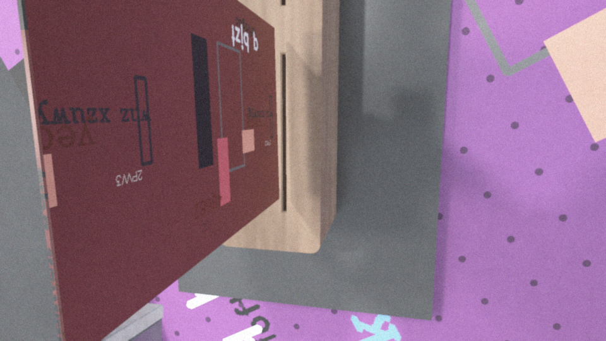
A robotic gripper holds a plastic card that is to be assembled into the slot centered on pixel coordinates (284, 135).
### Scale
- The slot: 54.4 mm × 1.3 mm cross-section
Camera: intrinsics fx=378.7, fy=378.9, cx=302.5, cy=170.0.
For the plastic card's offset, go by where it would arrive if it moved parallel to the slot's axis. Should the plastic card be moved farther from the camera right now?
Yes
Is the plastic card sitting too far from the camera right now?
No
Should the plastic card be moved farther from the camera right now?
Yes
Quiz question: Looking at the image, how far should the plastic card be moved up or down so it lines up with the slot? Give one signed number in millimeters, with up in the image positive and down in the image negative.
-6.6 mm
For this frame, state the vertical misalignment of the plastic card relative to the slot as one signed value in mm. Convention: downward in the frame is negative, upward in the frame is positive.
+6.6 mm
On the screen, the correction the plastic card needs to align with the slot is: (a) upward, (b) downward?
(b) downward
